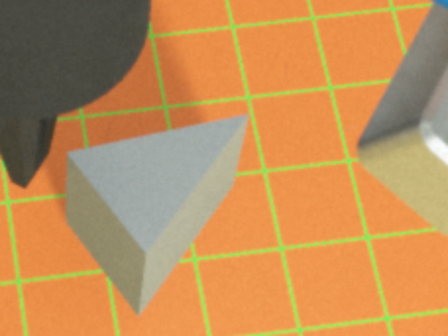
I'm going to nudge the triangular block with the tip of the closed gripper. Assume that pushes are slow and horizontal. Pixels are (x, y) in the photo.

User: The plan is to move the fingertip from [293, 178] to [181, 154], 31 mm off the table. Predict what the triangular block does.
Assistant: It slides, and turns counterclockwise by about 25° (seen from above).

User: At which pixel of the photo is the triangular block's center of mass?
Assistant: [150, 208]

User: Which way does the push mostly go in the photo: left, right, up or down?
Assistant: left
